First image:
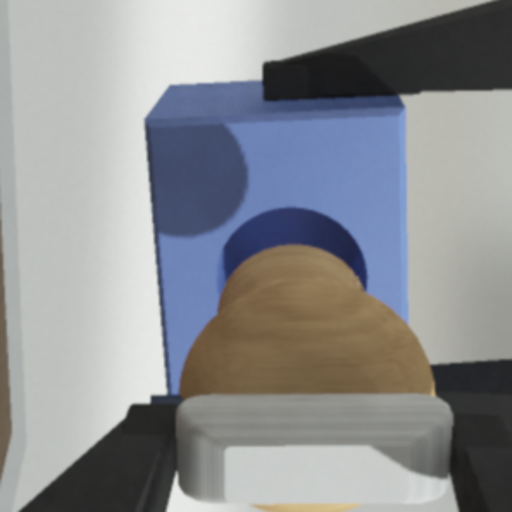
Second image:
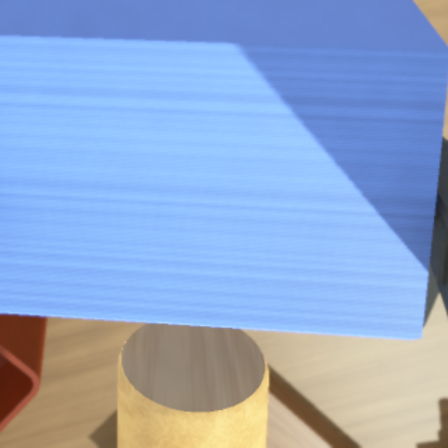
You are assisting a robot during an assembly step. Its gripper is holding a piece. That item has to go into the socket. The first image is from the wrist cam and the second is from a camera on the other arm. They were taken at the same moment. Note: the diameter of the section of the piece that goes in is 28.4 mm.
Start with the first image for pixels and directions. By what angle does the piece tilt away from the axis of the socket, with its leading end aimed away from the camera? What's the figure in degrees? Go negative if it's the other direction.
0

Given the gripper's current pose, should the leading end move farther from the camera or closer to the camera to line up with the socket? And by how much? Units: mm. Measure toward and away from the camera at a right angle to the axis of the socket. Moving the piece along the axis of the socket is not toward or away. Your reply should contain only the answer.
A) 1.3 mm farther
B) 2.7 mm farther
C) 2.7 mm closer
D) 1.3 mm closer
B

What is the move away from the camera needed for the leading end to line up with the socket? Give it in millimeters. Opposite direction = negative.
2.7

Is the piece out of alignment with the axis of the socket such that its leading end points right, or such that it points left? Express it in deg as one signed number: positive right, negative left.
-3

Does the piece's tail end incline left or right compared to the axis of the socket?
Right

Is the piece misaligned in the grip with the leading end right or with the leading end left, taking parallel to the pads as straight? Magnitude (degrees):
Left, 5°
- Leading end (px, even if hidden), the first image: [292, 313]
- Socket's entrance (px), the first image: [291, 279]
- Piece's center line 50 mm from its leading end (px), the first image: [312, 446]
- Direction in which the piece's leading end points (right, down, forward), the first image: [0.01, -0.27, 0.96]
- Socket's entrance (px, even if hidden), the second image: [210, 237]
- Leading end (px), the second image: [192, 359]
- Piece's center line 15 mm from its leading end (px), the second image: [191, 428]
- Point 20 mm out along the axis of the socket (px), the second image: [207, 331]
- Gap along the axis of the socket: 26.0 mm
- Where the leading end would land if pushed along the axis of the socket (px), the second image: [195, 237]
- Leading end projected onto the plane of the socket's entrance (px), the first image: [292, 267]

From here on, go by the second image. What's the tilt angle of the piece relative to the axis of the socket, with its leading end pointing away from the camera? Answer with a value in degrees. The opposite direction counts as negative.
4

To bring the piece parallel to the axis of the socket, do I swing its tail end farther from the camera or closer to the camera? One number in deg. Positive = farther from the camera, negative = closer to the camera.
4
